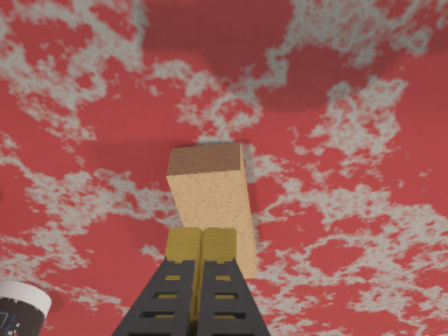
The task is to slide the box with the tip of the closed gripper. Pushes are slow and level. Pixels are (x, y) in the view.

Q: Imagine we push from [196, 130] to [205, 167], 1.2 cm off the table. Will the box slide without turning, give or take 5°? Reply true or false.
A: true
